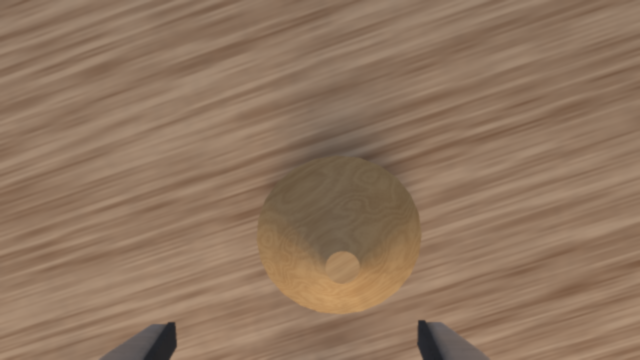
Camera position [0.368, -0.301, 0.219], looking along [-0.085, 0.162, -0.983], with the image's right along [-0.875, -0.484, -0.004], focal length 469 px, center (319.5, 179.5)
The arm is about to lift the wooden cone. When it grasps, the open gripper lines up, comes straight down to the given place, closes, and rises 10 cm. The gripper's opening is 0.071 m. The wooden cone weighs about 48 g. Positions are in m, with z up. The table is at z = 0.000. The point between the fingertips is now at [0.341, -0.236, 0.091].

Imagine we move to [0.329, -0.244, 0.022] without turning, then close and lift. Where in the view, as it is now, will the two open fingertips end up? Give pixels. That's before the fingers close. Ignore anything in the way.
[257, 251] and [418, 250]

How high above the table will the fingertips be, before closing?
0.022 m

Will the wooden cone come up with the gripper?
No

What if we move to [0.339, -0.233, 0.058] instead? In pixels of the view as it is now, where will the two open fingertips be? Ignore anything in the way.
[205, 296] and [399, 295]
